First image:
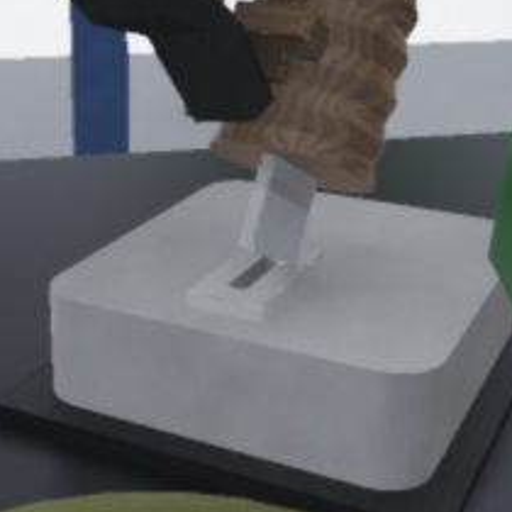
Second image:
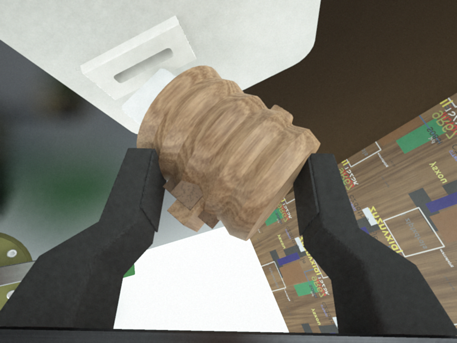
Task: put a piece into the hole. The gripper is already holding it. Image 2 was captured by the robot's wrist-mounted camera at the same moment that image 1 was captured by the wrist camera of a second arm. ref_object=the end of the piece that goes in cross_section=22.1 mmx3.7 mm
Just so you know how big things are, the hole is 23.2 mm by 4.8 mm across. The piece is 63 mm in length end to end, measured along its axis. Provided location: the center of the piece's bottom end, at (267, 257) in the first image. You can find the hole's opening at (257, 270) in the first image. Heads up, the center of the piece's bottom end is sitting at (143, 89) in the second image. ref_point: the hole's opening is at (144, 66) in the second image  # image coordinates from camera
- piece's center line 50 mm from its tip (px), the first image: (325, 39)
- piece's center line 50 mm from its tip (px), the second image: (249, 167)
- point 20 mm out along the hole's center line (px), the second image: (160, 110)
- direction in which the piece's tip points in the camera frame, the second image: [-0.77, -0.58, 0.27]
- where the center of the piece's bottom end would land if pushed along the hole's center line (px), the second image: (139, 78)
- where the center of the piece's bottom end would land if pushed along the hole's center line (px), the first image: (266, 280)

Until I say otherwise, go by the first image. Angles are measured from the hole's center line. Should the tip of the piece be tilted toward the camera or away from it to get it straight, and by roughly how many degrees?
Away from the camera, 25°

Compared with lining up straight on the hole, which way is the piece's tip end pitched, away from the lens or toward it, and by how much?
Toward the lens, 25°

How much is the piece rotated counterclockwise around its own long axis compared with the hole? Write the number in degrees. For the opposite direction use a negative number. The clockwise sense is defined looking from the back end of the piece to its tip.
-8

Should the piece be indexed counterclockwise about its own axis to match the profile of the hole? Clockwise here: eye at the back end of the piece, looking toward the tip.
yes

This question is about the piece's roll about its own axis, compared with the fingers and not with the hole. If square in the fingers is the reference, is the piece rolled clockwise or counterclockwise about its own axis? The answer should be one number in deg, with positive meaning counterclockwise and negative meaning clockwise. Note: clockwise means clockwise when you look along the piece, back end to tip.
10

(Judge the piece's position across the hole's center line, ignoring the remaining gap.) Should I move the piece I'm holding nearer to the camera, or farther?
I should move it farther.

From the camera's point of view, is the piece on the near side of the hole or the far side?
The near side.

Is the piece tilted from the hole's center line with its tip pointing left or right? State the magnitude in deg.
left, 12°

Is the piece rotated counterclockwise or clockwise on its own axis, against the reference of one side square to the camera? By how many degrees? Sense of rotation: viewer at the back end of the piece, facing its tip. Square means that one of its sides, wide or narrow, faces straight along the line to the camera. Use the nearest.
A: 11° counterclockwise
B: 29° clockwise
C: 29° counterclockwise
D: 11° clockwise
B

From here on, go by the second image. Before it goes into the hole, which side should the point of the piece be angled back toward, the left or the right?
It should be angled back toward the right.

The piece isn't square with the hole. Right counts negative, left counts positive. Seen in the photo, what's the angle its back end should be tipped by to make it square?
27°
